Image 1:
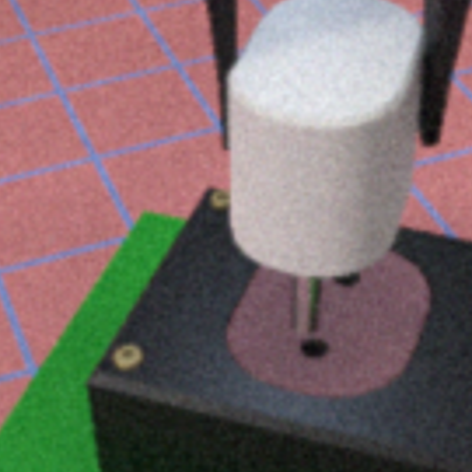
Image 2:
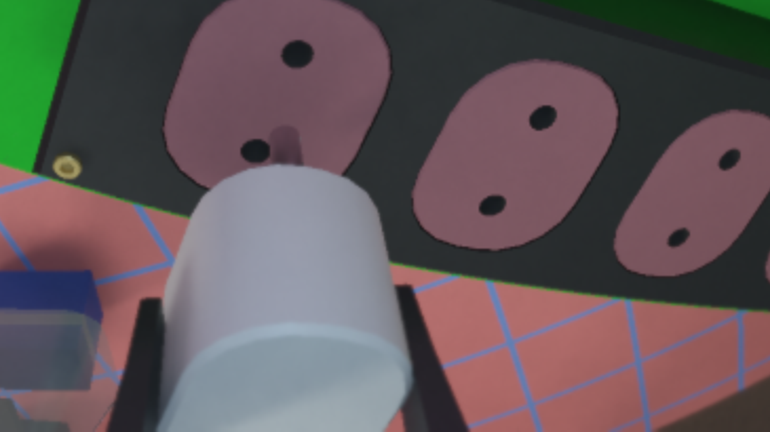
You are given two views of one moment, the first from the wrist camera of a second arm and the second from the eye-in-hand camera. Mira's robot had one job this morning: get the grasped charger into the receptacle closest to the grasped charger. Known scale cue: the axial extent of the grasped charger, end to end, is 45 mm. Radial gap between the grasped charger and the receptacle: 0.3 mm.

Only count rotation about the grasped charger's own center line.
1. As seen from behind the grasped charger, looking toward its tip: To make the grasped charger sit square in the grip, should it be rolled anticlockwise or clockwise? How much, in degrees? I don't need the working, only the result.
Anticlockwise, 19°

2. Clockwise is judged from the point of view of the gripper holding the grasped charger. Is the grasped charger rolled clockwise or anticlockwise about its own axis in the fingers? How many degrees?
Clockwise, 19°

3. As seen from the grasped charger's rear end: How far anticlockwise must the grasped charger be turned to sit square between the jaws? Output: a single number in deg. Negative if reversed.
+19

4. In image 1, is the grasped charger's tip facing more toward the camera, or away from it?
Away
